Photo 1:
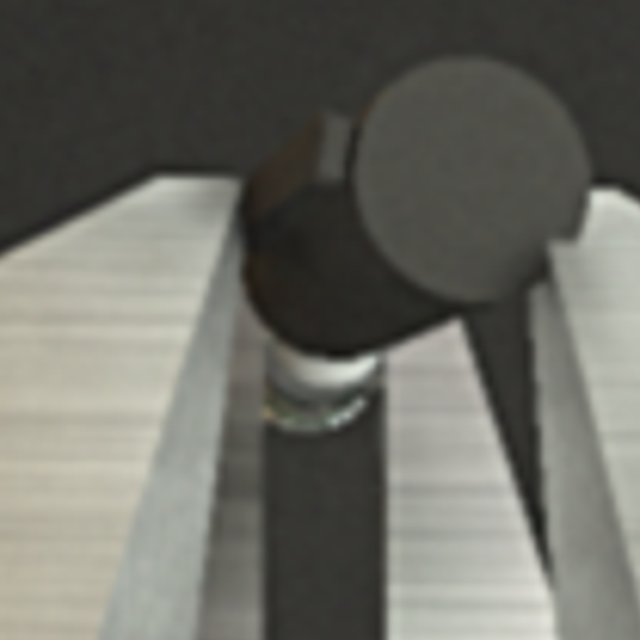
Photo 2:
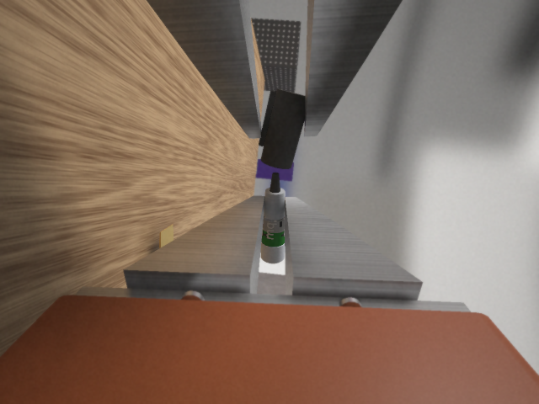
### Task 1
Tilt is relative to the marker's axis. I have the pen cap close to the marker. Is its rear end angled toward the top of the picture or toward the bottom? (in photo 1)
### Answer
Top
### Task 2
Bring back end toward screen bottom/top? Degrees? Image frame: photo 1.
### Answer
Toward screen bottom, 2.1°
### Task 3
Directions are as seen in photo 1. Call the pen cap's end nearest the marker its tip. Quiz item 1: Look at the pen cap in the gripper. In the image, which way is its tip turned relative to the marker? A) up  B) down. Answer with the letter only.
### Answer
B
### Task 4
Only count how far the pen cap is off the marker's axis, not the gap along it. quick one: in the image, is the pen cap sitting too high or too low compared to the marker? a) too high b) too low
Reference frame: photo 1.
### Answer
a
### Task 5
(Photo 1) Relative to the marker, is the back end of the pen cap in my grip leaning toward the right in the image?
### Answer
Yes
